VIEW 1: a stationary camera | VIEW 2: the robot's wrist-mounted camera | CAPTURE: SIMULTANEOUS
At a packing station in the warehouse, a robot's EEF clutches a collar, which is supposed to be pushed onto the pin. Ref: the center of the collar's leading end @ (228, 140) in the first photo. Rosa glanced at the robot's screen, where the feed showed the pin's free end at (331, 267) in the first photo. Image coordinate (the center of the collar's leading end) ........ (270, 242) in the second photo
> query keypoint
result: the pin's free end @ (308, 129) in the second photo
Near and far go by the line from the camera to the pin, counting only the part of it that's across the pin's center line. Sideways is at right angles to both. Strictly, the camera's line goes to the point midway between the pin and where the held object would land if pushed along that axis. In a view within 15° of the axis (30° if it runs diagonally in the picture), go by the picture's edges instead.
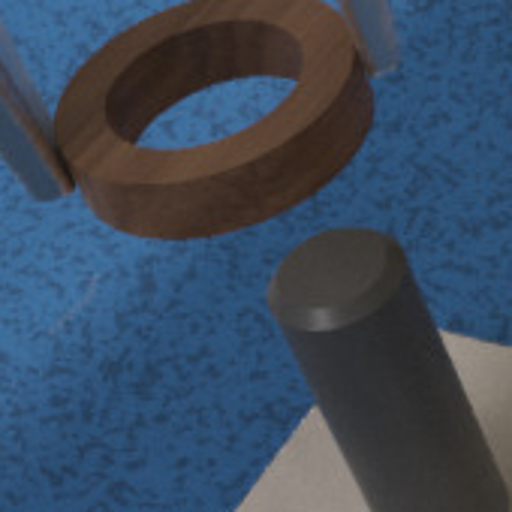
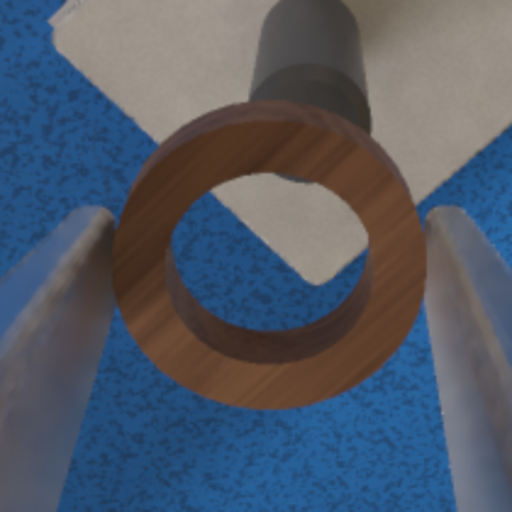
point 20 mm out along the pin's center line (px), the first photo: (281, 159)
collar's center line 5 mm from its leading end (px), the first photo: (215, 109)
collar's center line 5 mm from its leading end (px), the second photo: (270, 258)
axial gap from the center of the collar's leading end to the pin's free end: 29.8 mm
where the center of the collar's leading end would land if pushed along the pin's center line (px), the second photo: (278, 160)
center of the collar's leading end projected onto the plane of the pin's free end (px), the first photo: (306, 303)

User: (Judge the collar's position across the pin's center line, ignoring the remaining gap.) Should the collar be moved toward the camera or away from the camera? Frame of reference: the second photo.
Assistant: toward the camera

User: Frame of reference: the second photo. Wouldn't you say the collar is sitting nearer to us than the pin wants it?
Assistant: No

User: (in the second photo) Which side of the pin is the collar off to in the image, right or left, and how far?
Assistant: Left, 4.3 mm

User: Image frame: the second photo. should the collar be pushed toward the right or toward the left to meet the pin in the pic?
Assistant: toward the right

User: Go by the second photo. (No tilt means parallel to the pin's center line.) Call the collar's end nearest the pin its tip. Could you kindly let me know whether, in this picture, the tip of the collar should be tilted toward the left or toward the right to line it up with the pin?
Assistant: The tip should be tilted toward the right.

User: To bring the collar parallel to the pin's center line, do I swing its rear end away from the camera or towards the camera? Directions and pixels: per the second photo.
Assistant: away

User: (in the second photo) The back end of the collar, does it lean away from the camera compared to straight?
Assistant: No

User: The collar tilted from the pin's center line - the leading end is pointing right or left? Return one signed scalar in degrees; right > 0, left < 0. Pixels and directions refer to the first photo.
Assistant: -2
